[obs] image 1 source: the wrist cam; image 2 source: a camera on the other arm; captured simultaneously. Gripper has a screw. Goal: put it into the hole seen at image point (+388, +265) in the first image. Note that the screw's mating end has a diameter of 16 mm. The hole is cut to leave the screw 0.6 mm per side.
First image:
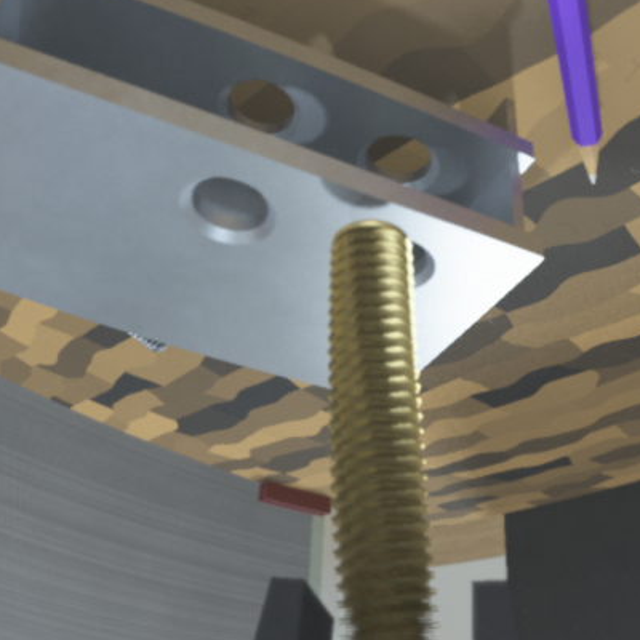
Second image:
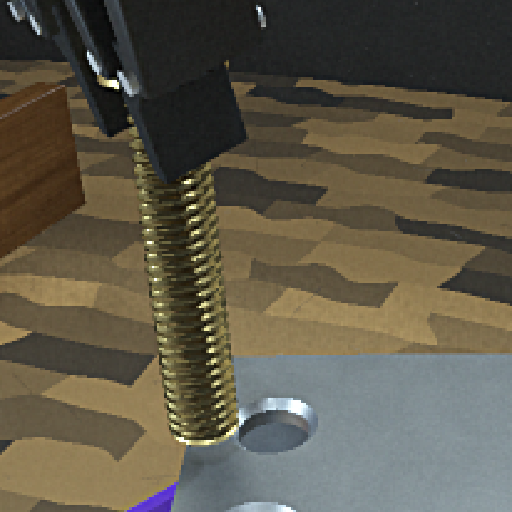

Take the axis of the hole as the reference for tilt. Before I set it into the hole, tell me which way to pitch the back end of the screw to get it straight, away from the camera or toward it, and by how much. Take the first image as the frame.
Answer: Toward the camera by 1.9°
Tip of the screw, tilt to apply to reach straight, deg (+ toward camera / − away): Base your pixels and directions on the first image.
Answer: -1.9°
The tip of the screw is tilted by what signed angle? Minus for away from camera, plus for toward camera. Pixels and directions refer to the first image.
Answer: +1.9°
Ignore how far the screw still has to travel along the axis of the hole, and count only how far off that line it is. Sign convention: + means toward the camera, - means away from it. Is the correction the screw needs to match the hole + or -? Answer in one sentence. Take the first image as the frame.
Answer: The correction is -.
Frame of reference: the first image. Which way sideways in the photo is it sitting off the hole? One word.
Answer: left
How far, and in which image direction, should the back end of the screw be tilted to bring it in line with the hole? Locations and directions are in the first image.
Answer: 5.3° to the left
